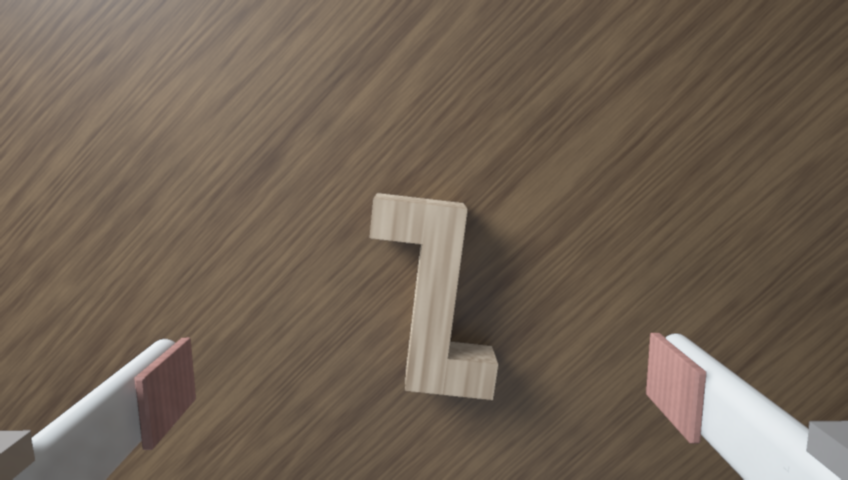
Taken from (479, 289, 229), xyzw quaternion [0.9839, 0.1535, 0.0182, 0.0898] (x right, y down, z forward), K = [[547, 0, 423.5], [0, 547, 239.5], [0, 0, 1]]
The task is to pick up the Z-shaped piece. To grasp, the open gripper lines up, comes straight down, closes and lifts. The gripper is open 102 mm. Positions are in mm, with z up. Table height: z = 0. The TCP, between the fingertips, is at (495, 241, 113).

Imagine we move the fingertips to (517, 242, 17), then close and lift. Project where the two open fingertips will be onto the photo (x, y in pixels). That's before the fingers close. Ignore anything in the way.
(345, 281) and (599, 279)

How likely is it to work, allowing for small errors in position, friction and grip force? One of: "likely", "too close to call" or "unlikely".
likely

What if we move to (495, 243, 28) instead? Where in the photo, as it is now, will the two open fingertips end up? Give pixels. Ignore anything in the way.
(286, 270) and (556, 268)

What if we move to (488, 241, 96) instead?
(193, 333) and (594, 329)

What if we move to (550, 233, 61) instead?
(416, 374) and (727, 370)

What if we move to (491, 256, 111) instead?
(194, 300) and (649, 295)

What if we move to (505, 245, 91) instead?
(269, 332) and (654, 328)

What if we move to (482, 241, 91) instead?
(180, 319) and (568, 315)
